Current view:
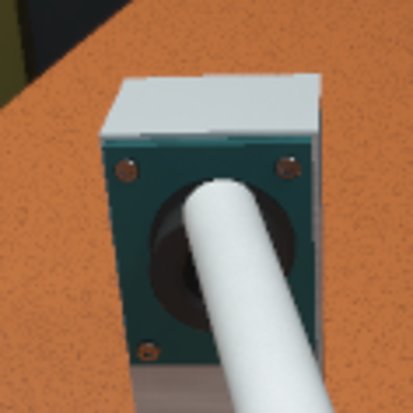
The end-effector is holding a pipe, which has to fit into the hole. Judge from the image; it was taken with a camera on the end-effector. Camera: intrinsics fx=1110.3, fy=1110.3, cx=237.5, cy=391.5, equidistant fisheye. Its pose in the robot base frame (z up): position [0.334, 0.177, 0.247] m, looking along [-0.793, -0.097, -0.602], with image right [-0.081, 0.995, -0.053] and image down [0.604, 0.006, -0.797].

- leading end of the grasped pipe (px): (220, 212)
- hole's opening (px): (216, 277)
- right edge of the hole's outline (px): (251, 284)
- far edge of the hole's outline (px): (210, 306)
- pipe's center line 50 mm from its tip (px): (266, 357)
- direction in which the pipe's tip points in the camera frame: [-0.17, -0.63, 0.76]
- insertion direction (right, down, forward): [0.08, -0.60, 0.79]
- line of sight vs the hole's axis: 31.9 degrees
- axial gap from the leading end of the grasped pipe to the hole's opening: 10.2 mm
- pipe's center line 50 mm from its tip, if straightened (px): (192, 349)
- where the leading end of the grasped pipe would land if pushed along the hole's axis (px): (224, 190)

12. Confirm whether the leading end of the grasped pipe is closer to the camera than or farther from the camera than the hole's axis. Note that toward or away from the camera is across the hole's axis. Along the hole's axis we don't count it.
closer

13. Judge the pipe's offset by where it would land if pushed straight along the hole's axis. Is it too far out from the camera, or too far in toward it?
Too far in toward the camera, 22.2 mm.

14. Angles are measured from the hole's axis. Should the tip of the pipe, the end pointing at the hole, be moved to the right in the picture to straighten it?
Yes

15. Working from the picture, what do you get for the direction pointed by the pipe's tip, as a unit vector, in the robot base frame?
[-0.97, -0.25, 0.06]

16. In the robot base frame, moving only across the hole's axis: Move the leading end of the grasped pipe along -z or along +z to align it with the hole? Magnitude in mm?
-z, 22.1 mm

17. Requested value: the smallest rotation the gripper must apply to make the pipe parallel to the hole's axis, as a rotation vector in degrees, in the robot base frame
[0, -3, -14]
